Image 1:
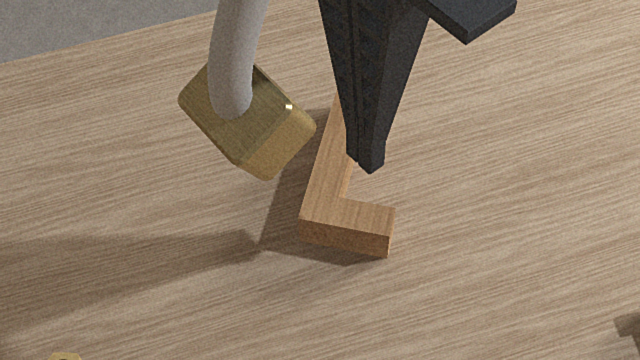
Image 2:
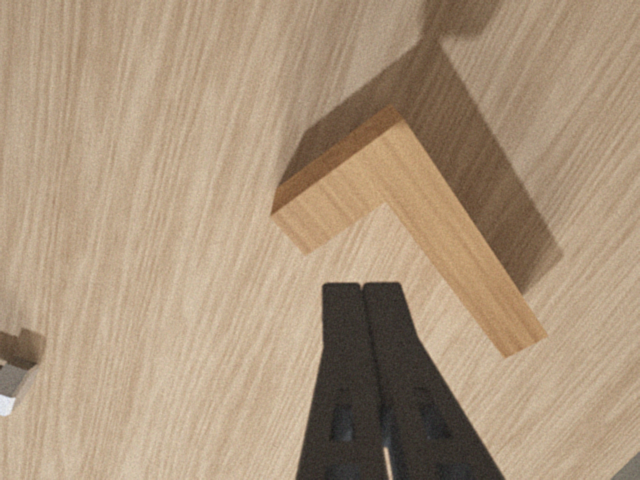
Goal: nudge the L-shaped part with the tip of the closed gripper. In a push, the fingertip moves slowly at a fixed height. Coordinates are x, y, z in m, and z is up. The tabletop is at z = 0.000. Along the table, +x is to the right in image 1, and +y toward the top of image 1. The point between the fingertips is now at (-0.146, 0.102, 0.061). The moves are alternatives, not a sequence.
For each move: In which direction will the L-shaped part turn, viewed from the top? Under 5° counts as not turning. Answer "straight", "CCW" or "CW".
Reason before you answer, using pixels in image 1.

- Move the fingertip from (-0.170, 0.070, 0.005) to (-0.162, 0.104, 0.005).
Center of mass: (341, 176)
Path: (317, 274) to (333, 216)
Looking along the push, its line passes 0.001 m right of the center of mass.
That leaves almost no lever to turn it.
Answer: straight

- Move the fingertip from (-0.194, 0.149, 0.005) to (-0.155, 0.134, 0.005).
Center of mass: (341, 176)
Path: (276, 150) to (345, 170)
Looking along the push, its line passes 0.009 m left of the center of mass.
Pushing on the left turns it clockwise.
Answer: CW

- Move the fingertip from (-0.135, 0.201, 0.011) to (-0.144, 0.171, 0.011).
Center of mass: (341, 176)
Path: (376, 70) to (363, 111)
The line of the push goes through the center of mass.
That leaves almost no lever to turn it.
Answer: straight

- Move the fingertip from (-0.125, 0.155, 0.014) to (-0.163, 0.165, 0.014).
Center of mass: (341, 176)
Path: (398, 129) to (329, 117)
Looking along the push, its line passes 0.036 m right of the center of mass.
Pushing on the right turns it counterclockwise.
Answer: CCW

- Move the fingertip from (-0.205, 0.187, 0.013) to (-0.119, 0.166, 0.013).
Center of mass: (341, 176)
Path: (257, 89) to (407, 114)
Looking along the push, its line passes 0.048 m left of the center of mass.
Pushing on the left turns it clockwise.
Answer: CW
